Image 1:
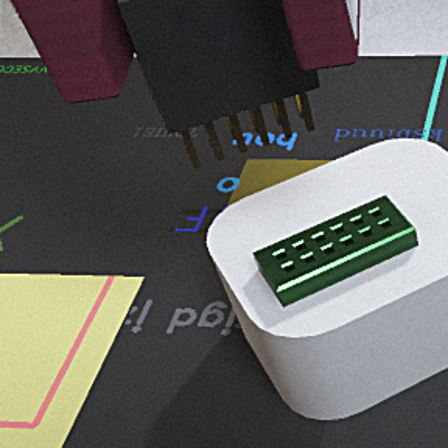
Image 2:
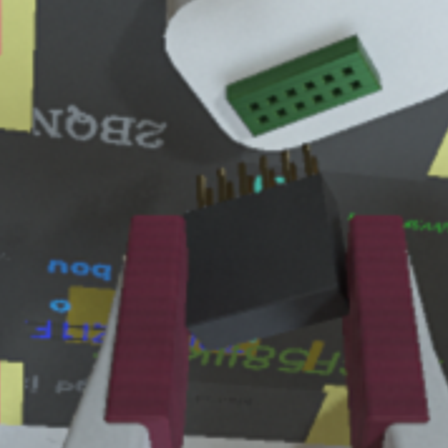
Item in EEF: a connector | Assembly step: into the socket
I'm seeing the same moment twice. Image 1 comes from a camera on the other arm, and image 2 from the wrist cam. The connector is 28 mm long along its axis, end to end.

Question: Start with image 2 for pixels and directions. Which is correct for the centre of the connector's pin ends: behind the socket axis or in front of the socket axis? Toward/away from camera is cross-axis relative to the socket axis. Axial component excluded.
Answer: in front
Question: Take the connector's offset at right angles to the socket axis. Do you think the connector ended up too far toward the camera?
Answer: Yes
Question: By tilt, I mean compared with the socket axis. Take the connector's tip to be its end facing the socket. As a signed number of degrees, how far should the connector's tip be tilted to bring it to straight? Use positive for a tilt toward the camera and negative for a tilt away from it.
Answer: -3°
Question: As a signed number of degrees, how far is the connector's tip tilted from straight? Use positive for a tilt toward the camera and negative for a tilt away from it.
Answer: +3°
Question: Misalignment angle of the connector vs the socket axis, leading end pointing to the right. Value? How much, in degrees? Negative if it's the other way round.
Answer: -2
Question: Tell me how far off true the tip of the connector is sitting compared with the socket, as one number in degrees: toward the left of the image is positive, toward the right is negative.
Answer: 2°
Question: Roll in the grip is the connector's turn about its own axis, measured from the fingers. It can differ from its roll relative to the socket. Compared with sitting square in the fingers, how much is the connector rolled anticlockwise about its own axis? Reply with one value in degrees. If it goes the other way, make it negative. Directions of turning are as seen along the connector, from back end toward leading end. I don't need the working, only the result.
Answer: 21
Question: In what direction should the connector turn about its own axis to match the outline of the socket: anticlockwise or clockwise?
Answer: anticlockwise
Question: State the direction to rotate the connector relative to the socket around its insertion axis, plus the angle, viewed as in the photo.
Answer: counterclockwise, 5°
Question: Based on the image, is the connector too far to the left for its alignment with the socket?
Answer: Yes
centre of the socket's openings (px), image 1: (333, 239)
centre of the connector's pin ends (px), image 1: (251, 140)
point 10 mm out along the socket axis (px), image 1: (320, 191)
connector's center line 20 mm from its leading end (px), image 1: (214, 17)
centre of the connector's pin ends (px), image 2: (256, 167)
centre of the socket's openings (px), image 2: (304, 96)
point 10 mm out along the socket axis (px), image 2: (307, 137)
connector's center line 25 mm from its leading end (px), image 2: (268, 304)
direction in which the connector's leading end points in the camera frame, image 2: [-0.07, -0.75, 0.66]
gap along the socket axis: 19 mm
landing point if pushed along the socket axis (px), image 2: (253, 86)
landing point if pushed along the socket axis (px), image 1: (282, 234)
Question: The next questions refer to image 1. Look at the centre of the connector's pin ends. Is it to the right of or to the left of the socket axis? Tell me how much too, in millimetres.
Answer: left, 8 mm
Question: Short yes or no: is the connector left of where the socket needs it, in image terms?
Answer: Yes
